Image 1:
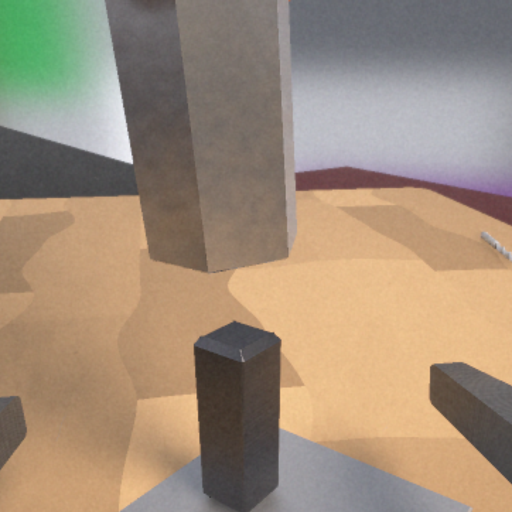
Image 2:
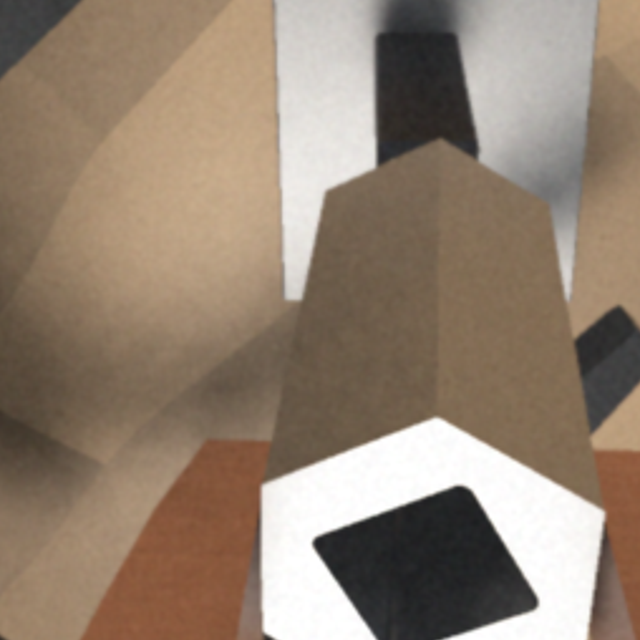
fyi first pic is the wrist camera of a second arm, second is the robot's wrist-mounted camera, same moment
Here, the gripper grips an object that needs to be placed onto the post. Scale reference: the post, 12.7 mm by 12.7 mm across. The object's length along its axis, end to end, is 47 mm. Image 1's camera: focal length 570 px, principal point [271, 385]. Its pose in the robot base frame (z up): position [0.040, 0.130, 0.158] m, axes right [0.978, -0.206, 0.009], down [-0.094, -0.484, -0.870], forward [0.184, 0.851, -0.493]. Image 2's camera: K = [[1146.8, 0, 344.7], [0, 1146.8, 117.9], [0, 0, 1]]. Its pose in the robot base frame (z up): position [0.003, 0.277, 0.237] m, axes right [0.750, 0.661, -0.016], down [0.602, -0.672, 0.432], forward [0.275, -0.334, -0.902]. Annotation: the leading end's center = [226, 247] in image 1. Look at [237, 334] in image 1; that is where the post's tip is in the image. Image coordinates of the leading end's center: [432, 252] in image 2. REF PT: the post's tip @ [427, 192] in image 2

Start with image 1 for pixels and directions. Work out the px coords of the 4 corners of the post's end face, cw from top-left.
[198, 336], [233, 319], [275, 332], [241, 351]

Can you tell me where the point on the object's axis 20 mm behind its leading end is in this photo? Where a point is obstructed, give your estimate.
[214, 126]

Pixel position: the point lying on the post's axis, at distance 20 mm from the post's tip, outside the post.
[235, 230]

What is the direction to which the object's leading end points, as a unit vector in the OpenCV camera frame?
[0.06, 0.85, 0.52]

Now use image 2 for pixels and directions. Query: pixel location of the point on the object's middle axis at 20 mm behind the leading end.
[430, 358]

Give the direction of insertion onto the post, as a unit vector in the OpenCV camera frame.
[0.02, -0.43, 0.90]

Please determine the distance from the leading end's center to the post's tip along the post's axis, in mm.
16.8

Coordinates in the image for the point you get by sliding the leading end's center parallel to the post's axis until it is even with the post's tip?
[425, 179]

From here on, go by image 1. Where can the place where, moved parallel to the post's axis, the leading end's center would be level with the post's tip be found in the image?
[229, 332]

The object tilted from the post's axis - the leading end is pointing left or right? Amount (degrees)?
4° right

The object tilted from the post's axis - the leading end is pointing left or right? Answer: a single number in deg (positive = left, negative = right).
-4

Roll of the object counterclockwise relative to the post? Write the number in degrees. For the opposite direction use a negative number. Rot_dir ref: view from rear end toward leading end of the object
+28

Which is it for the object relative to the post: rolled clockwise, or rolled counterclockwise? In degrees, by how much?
28° counterclockwise

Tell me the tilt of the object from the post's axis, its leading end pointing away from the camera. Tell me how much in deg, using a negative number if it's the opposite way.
+1

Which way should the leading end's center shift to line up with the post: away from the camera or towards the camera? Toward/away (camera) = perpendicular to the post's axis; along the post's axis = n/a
towards

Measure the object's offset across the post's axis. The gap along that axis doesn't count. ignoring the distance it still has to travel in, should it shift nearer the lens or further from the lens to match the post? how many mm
nearer the lens, 1.0 mm
